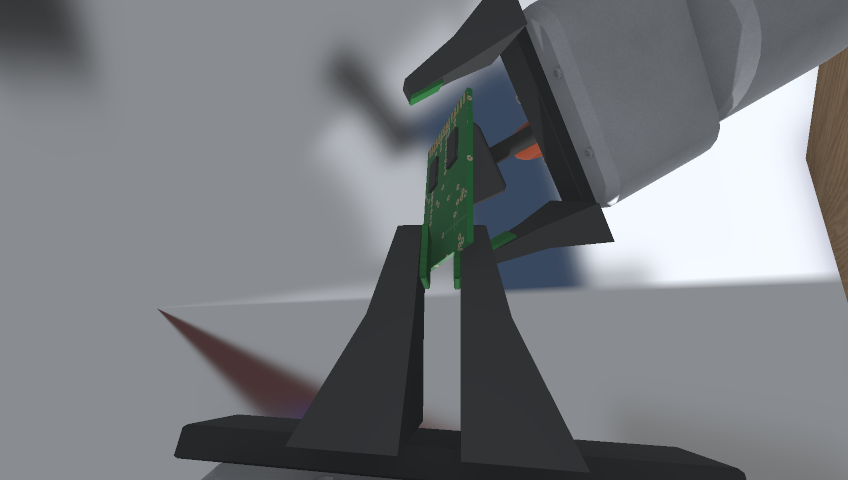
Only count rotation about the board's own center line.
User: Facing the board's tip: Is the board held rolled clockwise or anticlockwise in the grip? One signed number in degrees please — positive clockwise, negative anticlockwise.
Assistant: -26

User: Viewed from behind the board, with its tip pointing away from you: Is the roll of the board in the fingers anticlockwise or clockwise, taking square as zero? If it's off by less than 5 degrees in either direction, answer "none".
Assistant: clockwise

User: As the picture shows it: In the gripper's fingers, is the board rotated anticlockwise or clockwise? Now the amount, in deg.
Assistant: clockwise, 26 degrees

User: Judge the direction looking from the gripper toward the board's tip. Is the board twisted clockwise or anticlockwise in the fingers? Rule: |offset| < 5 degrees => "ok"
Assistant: clockwise

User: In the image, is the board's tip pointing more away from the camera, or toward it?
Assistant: away
